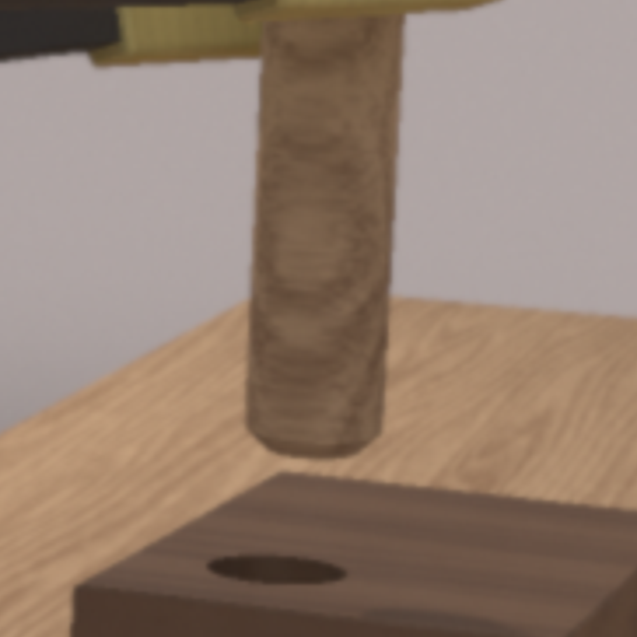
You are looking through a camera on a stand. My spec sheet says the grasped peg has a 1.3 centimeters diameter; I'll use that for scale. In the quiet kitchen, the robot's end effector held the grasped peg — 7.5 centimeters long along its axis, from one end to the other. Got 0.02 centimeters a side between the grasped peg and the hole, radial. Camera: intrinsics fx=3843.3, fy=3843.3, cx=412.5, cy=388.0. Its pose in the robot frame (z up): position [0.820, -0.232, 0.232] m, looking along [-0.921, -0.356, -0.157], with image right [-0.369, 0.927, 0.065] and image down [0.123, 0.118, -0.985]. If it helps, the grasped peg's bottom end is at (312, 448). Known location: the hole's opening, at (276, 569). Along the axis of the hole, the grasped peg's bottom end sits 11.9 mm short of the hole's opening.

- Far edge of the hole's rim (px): (277, 555)
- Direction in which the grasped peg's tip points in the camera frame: [-0.05, 0.98, 0.21]
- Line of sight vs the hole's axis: 78°
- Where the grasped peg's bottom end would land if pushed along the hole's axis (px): (304, 573)
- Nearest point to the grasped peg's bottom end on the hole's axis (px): (284, 444)

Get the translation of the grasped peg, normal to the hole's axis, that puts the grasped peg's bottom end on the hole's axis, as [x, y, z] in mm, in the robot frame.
[0.1, -2.8, 0.0]

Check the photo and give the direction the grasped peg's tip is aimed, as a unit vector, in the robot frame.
[-0.06, -0.01, -1.00]

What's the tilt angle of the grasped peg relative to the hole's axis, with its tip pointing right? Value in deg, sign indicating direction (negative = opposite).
+1

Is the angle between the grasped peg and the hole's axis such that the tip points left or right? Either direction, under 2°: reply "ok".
ok

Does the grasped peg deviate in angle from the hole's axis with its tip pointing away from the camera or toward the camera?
Away

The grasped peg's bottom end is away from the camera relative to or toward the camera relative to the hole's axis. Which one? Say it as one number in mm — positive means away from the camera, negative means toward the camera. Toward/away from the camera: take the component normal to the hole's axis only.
-1.0

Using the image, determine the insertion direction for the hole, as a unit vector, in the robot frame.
[0.00, 0.00, -1.00]

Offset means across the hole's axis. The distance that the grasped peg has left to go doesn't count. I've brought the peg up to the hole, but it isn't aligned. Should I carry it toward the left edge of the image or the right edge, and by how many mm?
The left edge, 2.6 mm

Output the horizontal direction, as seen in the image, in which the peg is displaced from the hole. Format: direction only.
right

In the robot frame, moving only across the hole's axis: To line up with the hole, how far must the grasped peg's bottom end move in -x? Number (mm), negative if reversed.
-0.1
